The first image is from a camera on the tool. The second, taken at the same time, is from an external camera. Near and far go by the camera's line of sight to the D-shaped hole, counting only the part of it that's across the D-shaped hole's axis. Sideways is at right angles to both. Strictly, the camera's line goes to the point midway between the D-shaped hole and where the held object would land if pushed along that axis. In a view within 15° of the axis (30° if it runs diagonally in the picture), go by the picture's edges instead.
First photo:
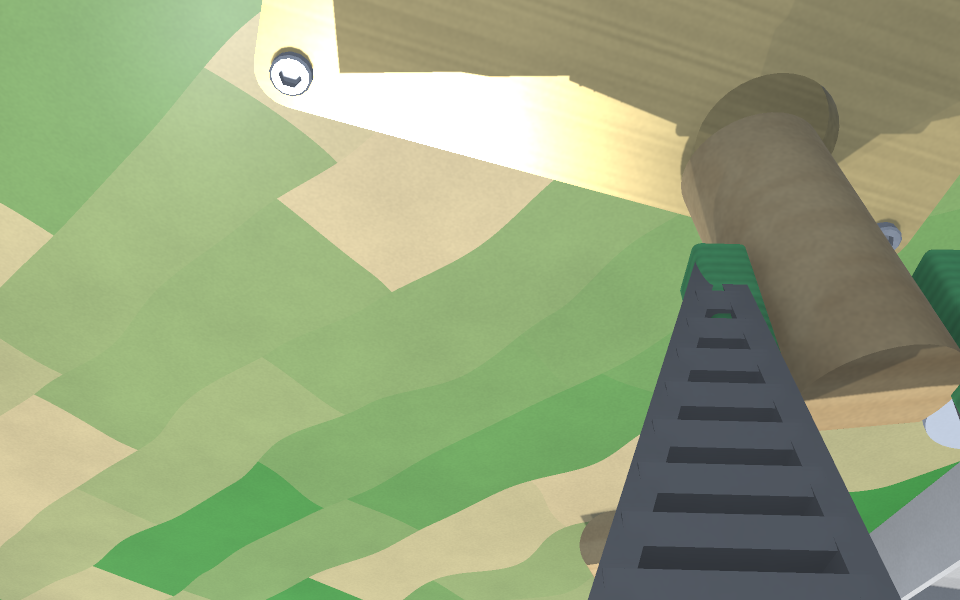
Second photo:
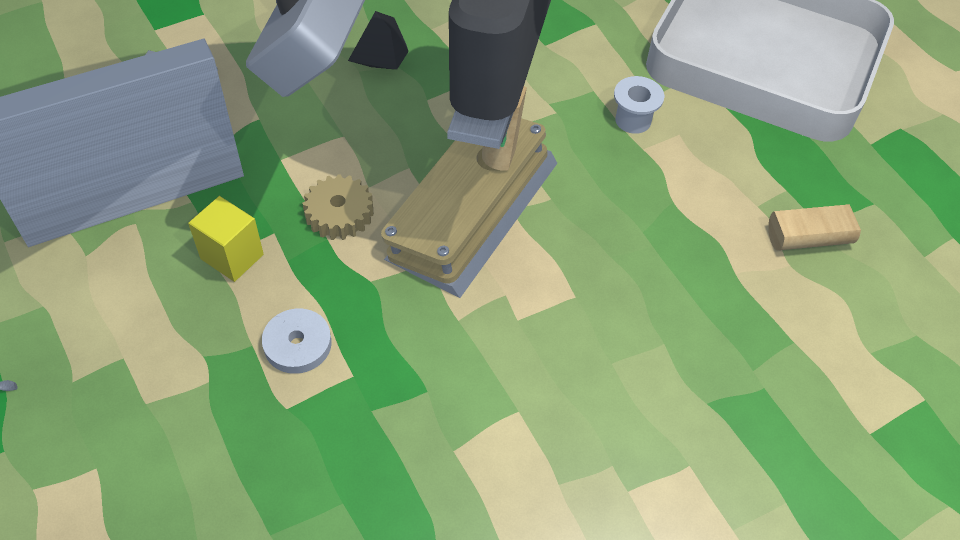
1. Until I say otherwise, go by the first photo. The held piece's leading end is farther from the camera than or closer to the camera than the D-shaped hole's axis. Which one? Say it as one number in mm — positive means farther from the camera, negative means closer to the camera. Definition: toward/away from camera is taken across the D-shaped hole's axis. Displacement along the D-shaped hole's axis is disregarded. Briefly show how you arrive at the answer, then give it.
The first photo: tip at [749, 170], D-shaped hole at [766, 142]
The second photo: tip at [501, 157], D-shaped hole at [496, 156]
Let g be the gap along the axis, d the offset away from the first photo's camera, and s the offset to the right in the first photo
s ≈ -4.3 mm
In the first photo it looks 2.1 mm out along the axis: 0.54 g + 0.84 d + 0.03 s = 2.1
In the second photo it looks 2.6 mm across the axis (right is positive): 0.93 d - 0.38 s = 2.6
Solving: g = 2.5 mm, d = 1.0 mm
Answer: 1.0
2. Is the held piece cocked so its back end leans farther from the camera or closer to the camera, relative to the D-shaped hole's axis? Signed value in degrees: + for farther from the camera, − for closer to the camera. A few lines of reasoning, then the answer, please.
If it were straight, the held piece would be seen about 34° from end-on
It's seen about 47° from end-on
Its back end leans 47 - 34 = 13° farther from the camera, so its tip points closer to the camera
Answer: 13
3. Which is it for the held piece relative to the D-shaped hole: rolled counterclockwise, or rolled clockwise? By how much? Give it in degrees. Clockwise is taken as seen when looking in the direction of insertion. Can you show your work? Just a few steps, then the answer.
Across its tip, its midline runs from [683, 174] to [814, 167]
Matched to the D-shaped hole, that would run from [690, 158] to [805, 182]
So it's rolled about 16° counterclockwise
Answer: Counterclockwise, 16 degrees
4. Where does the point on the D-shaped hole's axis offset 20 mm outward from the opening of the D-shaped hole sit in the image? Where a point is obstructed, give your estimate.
[813, 207]
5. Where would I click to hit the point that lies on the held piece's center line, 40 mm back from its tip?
[862, 379]
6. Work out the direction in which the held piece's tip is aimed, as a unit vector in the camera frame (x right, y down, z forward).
[-0.12, -0.75, 0.65]
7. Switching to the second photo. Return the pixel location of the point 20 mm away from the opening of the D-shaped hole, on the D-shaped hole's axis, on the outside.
[492, 129]
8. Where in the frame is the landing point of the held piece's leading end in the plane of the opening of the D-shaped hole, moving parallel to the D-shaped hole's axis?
[501, 160]
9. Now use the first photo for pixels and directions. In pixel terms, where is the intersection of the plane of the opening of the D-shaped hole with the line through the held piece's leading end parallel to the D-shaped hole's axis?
[745, 163]
